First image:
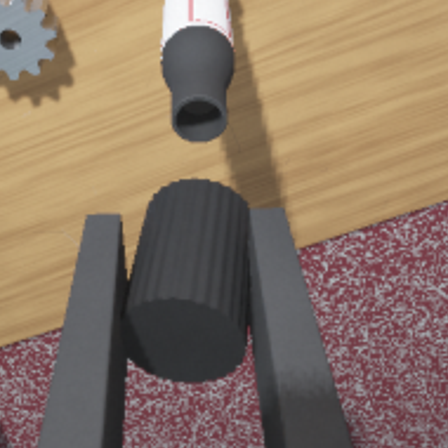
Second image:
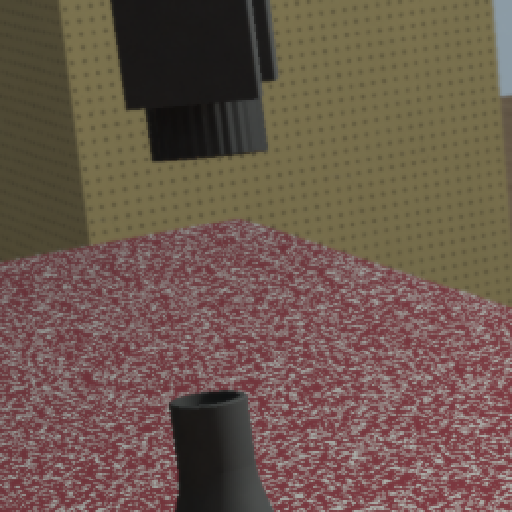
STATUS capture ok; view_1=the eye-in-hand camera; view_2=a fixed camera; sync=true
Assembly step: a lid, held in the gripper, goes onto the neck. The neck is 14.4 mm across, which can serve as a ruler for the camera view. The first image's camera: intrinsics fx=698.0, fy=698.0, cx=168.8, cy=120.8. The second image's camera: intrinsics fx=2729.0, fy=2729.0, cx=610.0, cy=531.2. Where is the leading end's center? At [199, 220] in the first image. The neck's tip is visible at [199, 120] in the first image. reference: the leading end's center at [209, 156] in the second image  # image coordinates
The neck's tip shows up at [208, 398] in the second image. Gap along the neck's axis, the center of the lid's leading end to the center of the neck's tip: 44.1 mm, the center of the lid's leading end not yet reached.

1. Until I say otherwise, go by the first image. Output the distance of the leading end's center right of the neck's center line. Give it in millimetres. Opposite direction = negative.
-0.4
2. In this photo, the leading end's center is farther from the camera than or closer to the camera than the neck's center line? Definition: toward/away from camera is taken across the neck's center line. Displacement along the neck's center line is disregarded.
Closer
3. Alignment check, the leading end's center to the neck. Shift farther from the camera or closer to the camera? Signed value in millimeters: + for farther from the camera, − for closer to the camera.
5.8
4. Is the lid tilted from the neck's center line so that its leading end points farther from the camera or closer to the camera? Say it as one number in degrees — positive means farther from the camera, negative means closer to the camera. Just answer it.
-1
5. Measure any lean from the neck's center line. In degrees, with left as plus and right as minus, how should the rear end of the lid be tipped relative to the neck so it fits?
-7°
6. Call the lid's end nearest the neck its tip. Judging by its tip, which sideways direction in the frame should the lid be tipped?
Left
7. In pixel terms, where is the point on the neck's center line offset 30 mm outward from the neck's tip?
[200, 196]
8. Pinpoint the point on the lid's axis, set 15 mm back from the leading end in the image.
[190, 278]
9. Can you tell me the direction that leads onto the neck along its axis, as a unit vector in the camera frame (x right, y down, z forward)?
[0.02, -0.55, 0.84]
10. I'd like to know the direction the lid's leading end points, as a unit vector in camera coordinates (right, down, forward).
[0.14, -0.56, 0.81]
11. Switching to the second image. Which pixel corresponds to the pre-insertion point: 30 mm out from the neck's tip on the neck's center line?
[187, 237]
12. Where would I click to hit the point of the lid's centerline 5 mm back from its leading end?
[206, 128]
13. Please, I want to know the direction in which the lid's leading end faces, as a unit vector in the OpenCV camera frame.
[0.11, 0.99, 0.13]
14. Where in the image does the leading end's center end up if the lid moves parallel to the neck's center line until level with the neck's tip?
[239, 395]
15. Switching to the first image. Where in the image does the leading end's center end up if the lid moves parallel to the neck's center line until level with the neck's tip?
[197, 100]
